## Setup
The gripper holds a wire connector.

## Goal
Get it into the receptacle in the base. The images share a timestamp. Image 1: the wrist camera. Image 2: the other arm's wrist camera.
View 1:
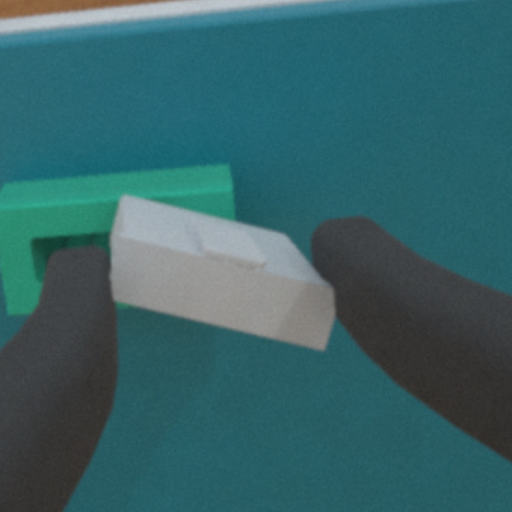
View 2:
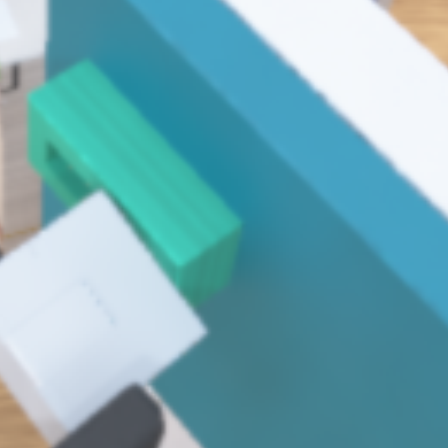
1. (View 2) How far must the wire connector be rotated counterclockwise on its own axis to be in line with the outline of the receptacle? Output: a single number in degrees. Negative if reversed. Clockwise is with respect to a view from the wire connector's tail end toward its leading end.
21
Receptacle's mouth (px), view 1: (116, 254)
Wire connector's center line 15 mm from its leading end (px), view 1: (212, 268)

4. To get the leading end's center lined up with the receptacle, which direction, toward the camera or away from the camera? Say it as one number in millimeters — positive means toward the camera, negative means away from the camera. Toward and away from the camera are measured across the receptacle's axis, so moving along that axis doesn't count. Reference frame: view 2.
-7

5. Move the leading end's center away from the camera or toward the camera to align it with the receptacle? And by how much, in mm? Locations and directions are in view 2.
7 mm away
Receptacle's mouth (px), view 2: (97, 209)
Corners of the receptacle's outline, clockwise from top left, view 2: (46, 137), (154, 258), (150, 283), (45, 164)
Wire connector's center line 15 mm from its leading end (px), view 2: (66, 327)

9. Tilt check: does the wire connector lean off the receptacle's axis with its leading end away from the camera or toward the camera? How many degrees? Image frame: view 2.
9 degrees away
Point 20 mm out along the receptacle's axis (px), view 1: (103, 322)
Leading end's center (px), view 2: (145, 266)
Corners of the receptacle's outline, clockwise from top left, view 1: (29, 238), (199, 224), (204, 271), (36, 283)
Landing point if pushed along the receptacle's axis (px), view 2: (152, 262)
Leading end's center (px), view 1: (199, 237)
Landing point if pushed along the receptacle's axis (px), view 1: (198, 233)

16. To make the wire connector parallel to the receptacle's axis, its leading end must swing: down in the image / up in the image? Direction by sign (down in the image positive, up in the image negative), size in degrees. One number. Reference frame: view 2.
3

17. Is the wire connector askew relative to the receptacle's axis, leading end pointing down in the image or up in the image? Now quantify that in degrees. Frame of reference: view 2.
3 degrees up
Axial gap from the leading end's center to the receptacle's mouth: 1 mm

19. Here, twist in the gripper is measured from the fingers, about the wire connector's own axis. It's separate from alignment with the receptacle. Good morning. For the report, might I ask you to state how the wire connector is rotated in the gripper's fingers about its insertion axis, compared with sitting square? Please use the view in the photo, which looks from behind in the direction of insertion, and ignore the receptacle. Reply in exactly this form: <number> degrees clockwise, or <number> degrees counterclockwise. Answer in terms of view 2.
21 degrees clockwise

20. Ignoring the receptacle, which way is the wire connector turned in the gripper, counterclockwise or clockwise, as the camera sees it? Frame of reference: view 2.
It's turned clockwise in the gripper.
